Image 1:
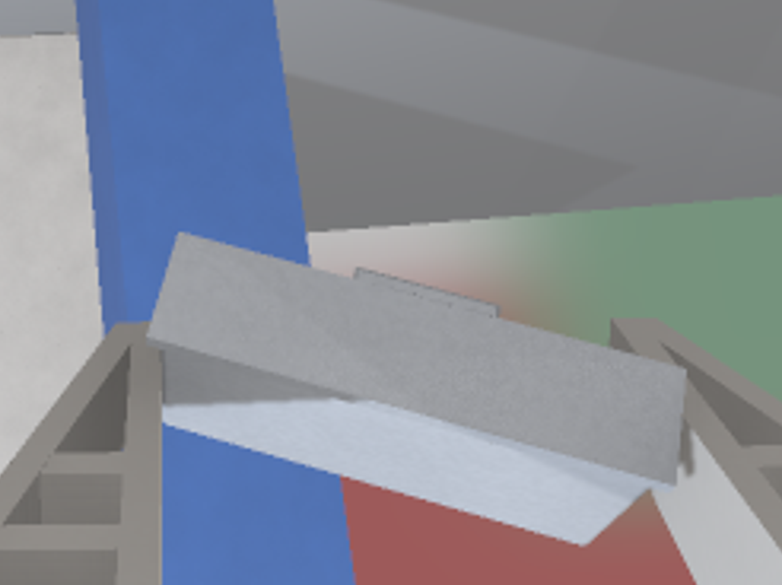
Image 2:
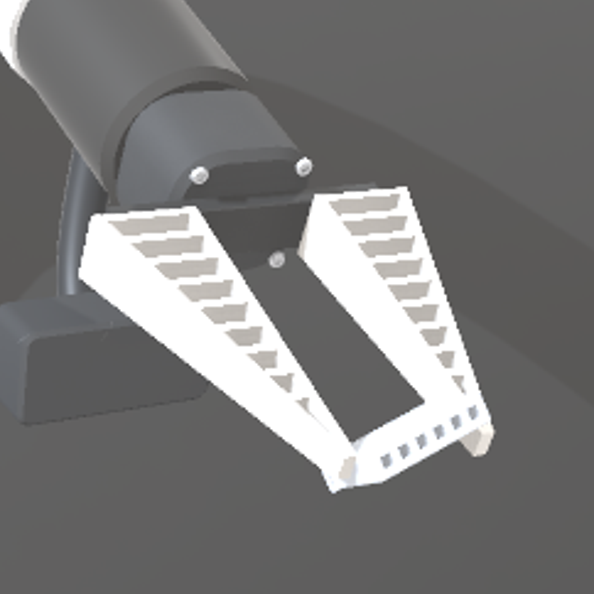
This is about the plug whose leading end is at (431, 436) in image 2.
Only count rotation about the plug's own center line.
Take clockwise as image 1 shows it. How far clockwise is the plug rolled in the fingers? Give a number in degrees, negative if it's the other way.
+16
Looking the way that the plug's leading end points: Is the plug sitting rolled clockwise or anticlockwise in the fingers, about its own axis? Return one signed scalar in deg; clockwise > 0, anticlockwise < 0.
+16
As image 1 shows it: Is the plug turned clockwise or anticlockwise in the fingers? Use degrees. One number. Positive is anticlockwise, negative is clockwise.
-16
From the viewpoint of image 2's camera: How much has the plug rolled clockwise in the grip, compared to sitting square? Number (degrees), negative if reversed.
-16
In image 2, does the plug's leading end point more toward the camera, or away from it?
Toward
